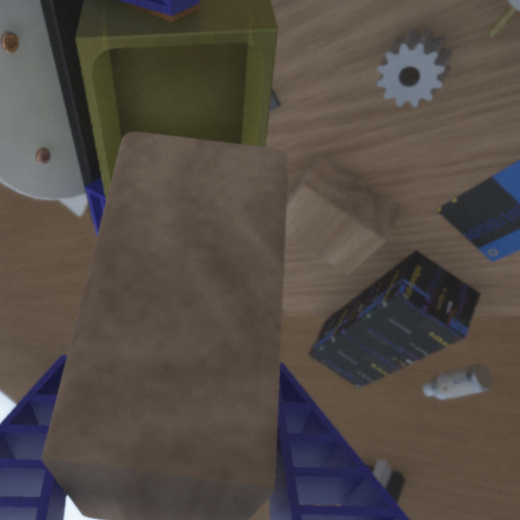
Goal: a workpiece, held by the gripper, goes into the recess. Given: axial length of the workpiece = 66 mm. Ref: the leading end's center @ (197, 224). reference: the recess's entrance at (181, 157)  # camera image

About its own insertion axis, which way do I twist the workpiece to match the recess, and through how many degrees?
Counterclockwise, through 5 degrees.

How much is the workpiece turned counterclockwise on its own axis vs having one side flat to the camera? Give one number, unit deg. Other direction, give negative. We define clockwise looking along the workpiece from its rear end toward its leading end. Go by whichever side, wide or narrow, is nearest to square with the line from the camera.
+2

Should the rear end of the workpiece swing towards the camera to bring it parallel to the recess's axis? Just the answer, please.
yes

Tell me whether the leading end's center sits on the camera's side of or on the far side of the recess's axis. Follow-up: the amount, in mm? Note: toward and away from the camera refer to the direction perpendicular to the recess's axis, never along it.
2.8 mm to the far side

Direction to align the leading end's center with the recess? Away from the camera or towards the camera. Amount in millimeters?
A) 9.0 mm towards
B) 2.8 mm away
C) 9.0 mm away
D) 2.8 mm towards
D

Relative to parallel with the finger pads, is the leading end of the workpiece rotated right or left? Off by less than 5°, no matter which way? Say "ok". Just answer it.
right

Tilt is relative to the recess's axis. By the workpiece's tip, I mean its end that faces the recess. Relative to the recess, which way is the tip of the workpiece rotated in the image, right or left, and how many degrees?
Right, 8 degrees

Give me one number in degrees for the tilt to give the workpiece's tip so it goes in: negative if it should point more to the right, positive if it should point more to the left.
+8°

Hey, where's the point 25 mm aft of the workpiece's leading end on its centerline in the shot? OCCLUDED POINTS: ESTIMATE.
(184, 314)

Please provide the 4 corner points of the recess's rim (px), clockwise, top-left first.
(87, 49), (266, 41), (248, 236), (120, 240)

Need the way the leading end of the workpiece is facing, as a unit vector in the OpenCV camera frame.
[0.13, -0.88, 0.45]

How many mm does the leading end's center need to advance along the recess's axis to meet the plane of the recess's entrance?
22.7 mm

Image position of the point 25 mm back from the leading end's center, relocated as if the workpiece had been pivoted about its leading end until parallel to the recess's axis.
(200, 305)

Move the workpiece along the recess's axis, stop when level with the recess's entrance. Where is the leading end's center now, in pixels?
(194, 166)
